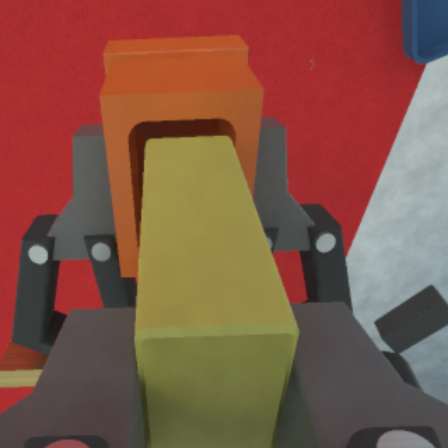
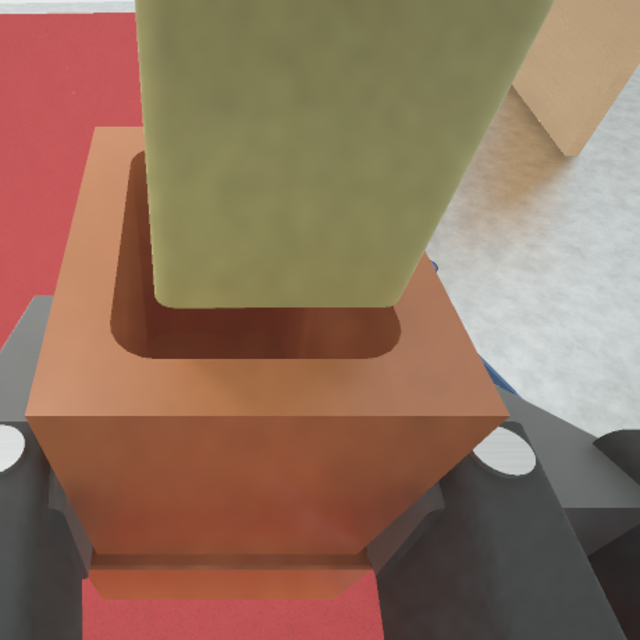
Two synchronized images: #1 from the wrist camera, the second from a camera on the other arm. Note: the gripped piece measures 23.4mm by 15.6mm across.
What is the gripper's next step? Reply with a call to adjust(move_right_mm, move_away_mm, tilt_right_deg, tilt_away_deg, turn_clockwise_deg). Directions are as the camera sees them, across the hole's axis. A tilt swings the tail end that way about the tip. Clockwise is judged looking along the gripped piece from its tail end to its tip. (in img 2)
adjust(-1.1, -0.2, 0, 0, 0)

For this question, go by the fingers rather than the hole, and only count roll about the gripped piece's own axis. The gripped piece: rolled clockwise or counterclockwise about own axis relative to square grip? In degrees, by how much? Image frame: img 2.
1 degree counterclockwise
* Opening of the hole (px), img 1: (182, 196)
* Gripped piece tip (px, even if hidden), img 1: (188, 200)
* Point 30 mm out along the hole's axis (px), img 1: (191, 278)
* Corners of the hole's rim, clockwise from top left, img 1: (126, 122), (237, 117), (227, 256), (138, 260)
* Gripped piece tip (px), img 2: (258, 209)
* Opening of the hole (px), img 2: (242, 228)
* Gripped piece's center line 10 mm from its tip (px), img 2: (280, 62)
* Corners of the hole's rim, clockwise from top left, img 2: (132, 146), (329, 146), (414, 359), (105, 359)
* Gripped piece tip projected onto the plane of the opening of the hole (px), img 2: (255, 229)
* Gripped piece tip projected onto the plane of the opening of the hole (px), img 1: (187, 196)
